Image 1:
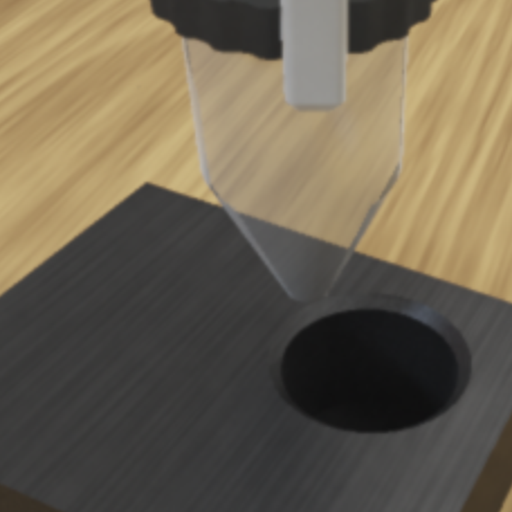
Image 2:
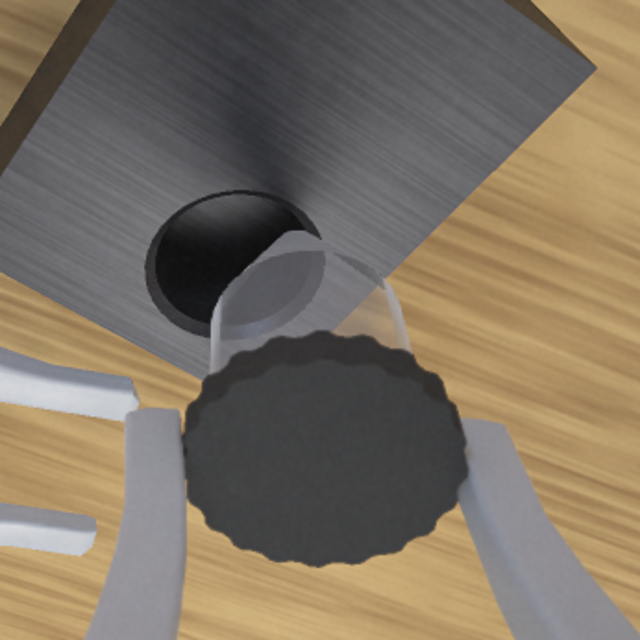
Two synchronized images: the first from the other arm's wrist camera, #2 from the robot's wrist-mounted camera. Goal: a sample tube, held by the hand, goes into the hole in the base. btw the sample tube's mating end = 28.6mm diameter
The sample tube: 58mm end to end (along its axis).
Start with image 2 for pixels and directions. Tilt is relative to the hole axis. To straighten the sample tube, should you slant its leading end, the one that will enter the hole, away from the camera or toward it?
toward
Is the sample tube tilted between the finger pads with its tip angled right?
Yes
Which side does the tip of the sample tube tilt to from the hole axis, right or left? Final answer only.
Right
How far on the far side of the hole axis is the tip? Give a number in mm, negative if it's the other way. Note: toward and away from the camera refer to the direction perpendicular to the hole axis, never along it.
-7
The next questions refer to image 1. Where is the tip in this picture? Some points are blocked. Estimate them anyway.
(308, 287)
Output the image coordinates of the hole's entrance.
(370, 357)
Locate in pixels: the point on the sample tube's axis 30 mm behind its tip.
(301, 132)
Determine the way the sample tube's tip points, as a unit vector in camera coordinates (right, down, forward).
[-0.06, 0.68, 0.73]
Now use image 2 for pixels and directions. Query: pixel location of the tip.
(296, 248)
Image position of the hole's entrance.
(233, 269)
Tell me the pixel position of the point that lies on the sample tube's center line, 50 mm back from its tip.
(315, 432)
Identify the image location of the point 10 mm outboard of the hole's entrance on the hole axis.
(238, 299)
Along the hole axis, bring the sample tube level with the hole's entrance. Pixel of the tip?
(290, 225)
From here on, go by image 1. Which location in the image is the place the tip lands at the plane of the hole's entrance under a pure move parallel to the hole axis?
(308, 323)
